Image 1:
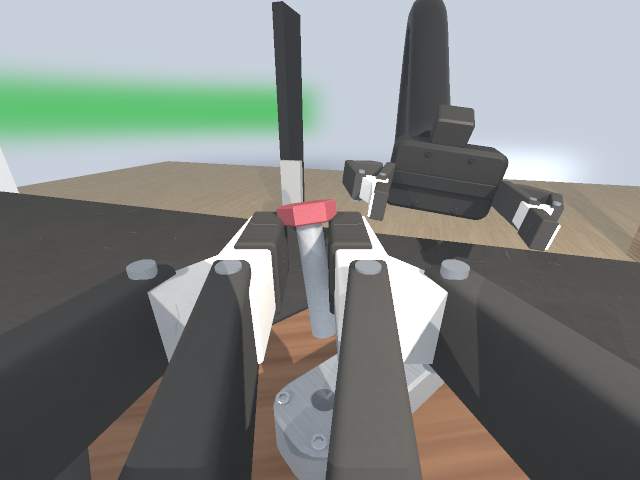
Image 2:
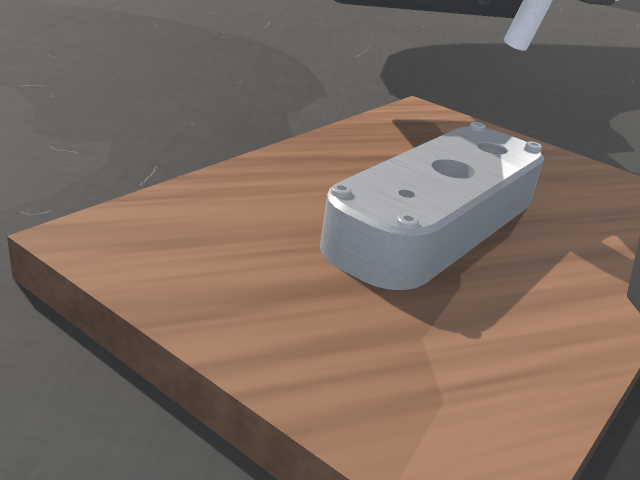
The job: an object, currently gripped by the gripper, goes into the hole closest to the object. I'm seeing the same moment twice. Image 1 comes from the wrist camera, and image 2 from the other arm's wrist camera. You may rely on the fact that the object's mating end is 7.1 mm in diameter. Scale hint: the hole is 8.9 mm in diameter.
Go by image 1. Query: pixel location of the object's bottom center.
(324, 332)
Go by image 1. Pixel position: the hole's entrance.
(324, 398)
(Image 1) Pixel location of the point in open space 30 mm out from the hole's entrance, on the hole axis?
(324, 328)
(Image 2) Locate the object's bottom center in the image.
(515, 44)
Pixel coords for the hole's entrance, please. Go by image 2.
(492, 147)
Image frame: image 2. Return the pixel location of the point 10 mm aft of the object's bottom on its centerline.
(532, 11)
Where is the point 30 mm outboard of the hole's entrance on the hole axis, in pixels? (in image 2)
(518, 49)
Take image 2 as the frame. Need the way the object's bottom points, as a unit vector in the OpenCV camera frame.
[-0.29, 0.72, 0.63]
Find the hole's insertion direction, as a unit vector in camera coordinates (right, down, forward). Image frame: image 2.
[-0.12, 0.85, 0.51]
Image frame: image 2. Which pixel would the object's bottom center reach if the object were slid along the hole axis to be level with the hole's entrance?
(488, 144)
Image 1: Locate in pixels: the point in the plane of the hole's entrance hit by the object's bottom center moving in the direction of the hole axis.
(324, 405)
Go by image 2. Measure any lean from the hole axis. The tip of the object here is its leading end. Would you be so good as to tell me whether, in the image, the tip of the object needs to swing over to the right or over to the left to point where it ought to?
It needs to swing 12.3° over to the right.
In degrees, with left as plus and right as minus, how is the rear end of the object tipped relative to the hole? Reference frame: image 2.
-12.3°
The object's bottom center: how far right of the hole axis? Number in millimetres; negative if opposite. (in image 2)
-1.3
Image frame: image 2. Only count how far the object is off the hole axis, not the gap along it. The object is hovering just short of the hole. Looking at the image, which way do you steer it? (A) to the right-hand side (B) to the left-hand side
A
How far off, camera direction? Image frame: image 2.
2.4 mm too far from the camera.
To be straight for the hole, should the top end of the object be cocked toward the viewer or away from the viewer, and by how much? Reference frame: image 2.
Away from the viewer, 6.2°
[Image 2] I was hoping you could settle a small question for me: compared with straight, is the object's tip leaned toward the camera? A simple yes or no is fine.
No
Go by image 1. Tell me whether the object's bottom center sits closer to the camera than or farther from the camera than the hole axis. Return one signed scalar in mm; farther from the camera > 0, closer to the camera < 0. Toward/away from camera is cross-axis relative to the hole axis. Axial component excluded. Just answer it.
-2.7
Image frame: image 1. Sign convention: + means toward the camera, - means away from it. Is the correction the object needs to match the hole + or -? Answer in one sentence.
The correction is -.
